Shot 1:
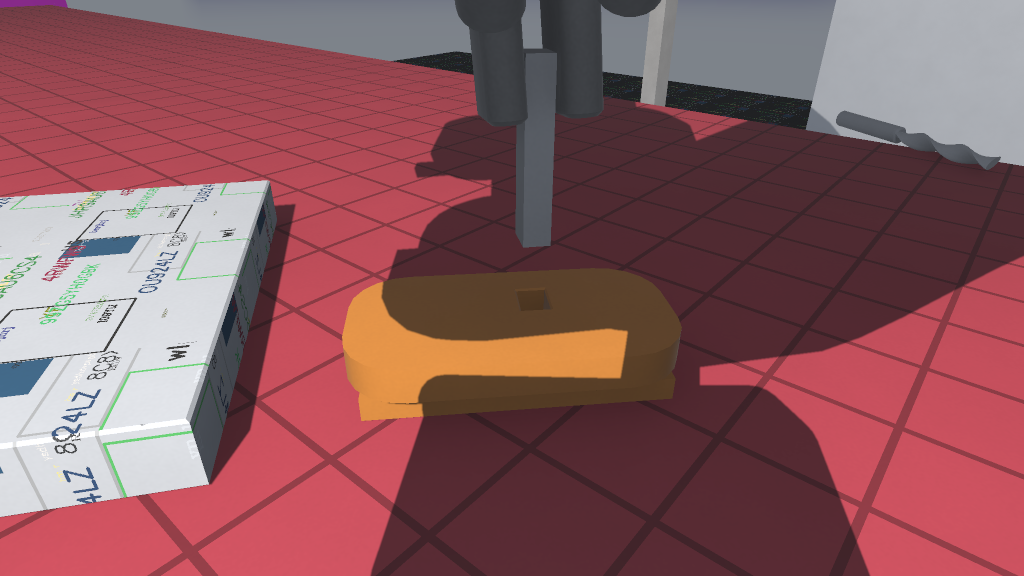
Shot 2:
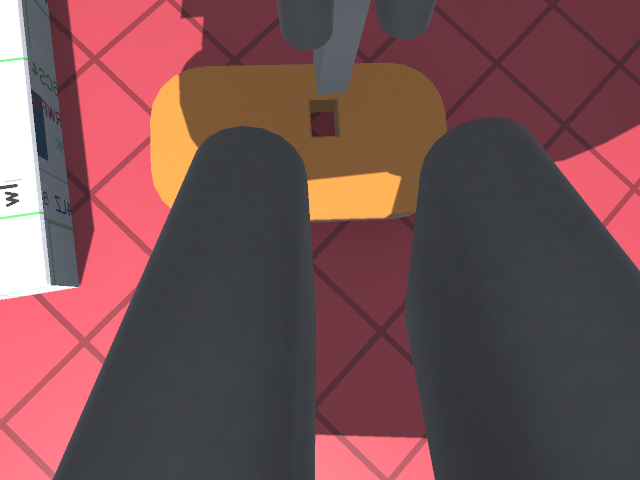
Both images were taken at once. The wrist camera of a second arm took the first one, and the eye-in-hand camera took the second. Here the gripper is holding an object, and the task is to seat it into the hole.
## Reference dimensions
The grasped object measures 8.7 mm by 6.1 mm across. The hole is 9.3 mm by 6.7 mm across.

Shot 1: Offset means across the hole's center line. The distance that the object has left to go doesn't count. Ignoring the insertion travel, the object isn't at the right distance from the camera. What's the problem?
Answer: It's too far from the camera.
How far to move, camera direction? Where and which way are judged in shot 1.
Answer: 4 mm toward the camera.
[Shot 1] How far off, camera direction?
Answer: 4 mm too far from the camera.
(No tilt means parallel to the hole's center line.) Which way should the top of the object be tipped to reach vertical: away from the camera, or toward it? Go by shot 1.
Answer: toward
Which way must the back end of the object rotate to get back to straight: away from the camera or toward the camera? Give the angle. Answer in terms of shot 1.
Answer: Toward the camera, 2°
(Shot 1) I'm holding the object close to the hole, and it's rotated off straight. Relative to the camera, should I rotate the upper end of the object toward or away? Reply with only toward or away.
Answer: toward
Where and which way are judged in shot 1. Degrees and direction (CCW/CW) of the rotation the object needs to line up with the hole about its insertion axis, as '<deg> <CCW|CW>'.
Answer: 4 CW
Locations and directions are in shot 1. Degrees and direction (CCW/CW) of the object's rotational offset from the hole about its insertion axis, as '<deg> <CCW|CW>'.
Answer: 4 CCW
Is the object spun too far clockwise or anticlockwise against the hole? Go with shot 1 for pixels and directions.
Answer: anticlockwise
